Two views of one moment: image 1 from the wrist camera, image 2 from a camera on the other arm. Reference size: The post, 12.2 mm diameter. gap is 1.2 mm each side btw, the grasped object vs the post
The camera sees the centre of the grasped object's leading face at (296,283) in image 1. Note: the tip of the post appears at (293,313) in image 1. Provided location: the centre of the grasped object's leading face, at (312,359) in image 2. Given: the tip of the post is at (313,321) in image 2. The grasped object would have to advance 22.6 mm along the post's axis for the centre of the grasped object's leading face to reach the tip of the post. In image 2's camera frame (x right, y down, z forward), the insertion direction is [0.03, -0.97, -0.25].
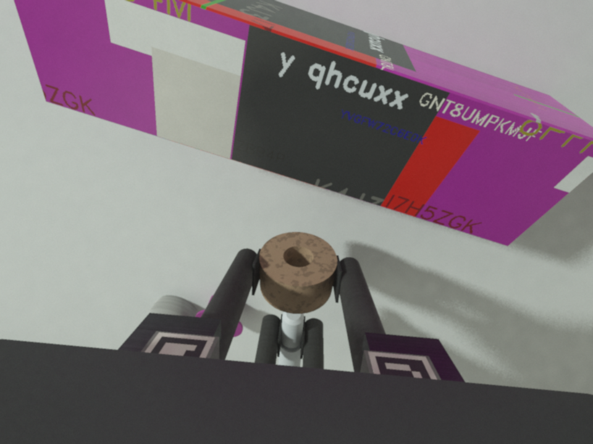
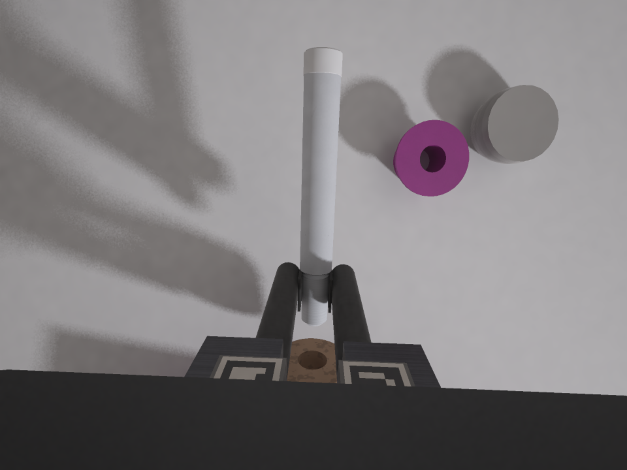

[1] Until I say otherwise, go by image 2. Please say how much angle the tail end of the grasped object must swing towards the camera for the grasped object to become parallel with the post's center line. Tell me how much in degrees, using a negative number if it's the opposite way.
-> 0
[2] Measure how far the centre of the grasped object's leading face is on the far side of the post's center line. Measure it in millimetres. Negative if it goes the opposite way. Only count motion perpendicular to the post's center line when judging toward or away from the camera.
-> 2
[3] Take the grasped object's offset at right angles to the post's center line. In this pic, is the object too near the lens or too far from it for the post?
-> Too far
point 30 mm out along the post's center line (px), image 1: (296,276)
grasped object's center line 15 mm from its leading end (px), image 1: (297,263)
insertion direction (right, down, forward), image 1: [-0.05, 0.81, 0.58]
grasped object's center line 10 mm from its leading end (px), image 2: (311,376)
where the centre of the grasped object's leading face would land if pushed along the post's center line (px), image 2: (313,319)
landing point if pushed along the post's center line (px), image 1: (293,310)
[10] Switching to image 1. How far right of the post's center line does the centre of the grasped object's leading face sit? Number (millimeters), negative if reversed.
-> 0
